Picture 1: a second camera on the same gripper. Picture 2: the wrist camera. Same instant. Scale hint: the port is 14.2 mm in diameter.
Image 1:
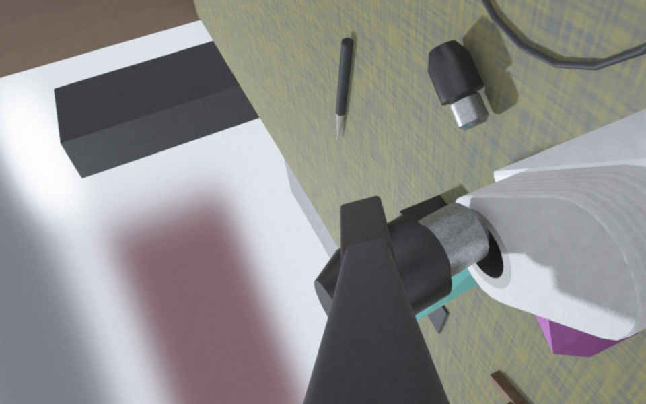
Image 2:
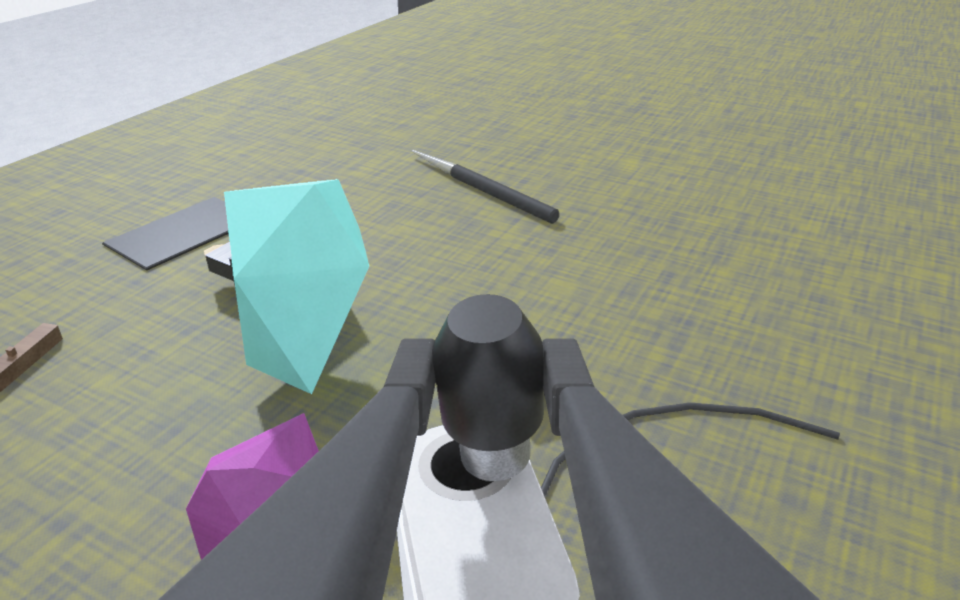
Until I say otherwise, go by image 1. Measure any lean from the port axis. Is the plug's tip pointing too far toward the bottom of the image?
No

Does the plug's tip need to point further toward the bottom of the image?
Yes

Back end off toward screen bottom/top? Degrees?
Toward screen bottom, 6°

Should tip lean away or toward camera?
toward

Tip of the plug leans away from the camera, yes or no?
Yes

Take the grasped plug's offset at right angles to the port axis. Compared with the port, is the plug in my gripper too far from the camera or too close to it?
It's too close to the camera.

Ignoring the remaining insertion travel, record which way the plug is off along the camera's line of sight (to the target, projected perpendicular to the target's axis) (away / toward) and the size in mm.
Toward, 2.8 mm

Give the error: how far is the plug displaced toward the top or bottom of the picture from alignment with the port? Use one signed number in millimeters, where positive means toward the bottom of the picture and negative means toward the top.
-5.2 mm

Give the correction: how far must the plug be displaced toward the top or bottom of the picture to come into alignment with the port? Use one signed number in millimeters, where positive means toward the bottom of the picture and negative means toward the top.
+5.2 mm
